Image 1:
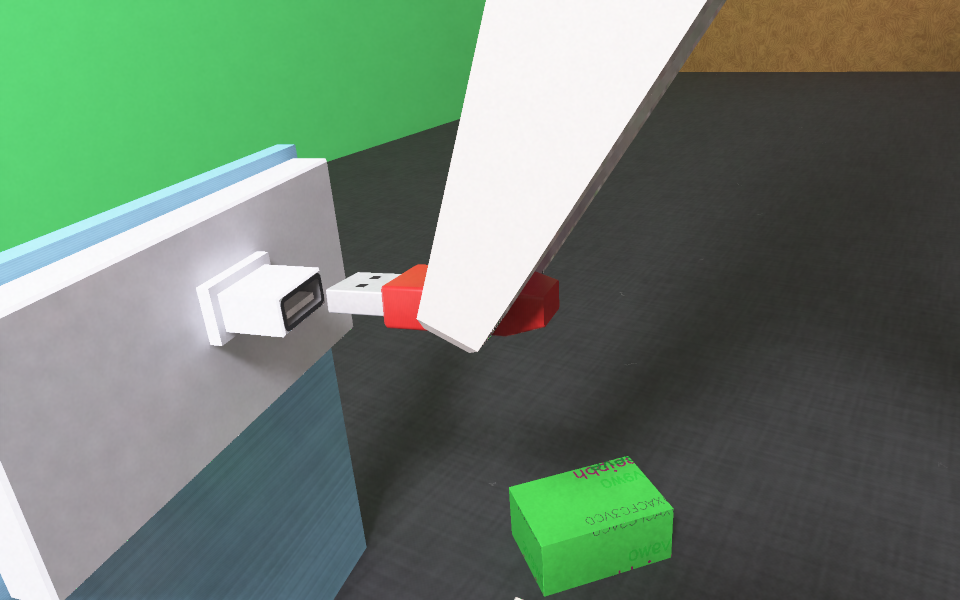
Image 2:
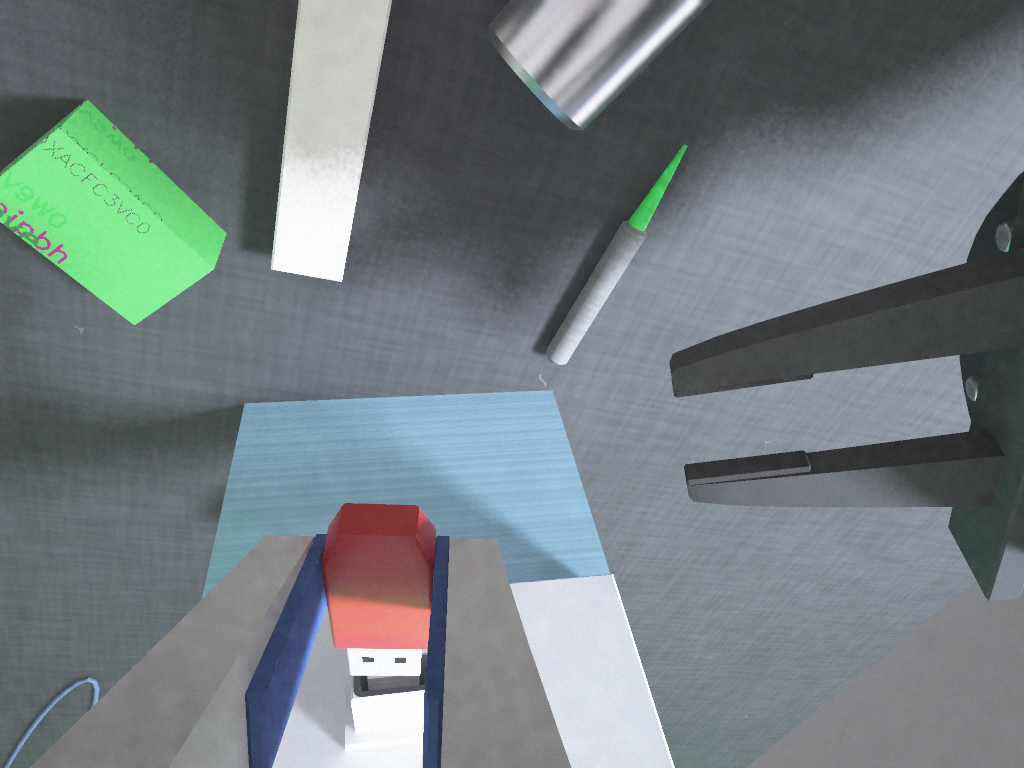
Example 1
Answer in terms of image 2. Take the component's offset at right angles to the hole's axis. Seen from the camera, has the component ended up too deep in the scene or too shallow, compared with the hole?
Too shallow
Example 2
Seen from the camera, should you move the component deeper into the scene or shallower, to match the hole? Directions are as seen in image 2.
Deeper
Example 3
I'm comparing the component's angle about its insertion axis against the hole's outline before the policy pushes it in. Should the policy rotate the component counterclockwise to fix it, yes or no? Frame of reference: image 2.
Yes.
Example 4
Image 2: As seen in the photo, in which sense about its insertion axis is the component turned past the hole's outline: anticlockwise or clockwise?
clockwise
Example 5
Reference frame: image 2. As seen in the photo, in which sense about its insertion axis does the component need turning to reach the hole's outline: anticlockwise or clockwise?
anticlockwise
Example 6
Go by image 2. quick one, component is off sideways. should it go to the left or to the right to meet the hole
to the right
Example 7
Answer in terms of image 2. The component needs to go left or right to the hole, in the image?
Right
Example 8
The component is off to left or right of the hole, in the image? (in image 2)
Left
